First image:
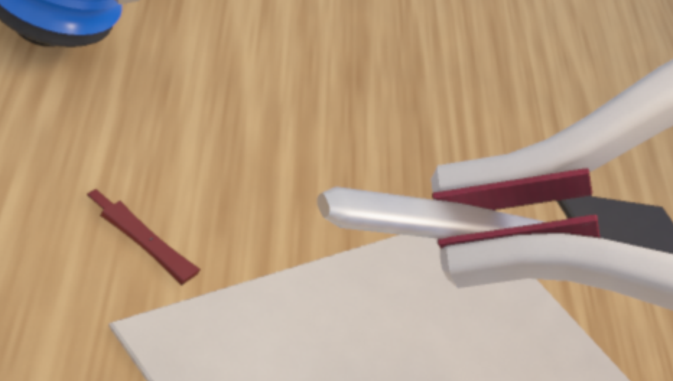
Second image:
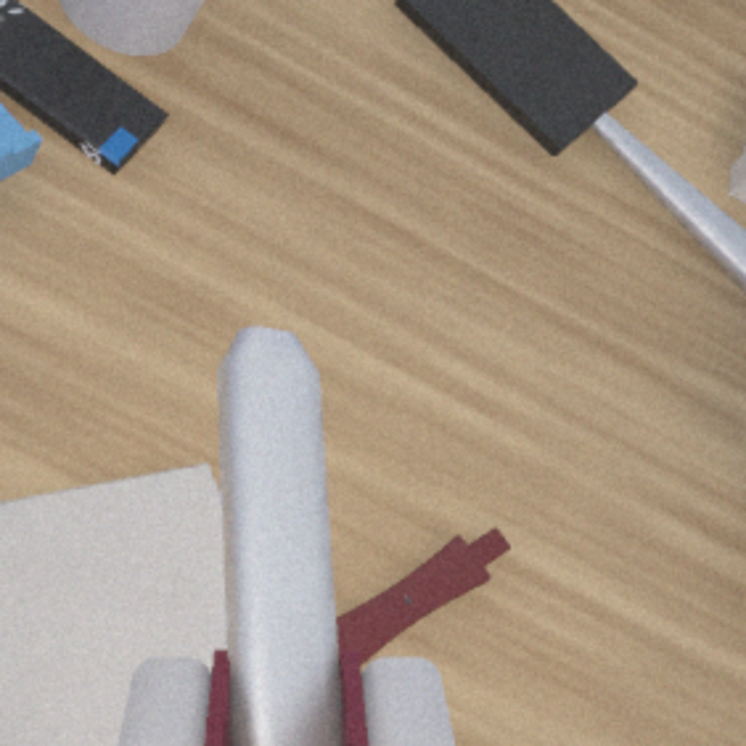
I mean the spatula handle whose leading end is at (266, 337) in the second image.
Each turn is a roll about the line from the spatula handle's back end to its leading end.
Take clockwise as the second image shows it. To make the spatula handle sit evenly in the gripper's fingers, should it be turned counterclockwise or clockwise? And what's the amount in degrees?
counterclockwise, 24°

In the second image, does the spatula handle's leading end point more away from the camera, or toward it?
away

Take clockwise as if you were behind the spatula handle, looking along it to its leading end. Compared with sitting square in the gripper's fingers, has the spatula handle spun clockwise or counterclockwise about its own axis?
clockwise

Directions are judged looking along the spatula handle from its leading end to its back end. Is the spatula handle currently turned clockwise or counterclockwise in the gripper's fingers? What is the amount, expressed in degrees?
counterclockwise, 24°

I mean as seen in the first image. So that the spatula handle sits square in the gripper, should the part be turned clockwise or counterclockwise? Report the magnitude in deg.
clockwise, 24°
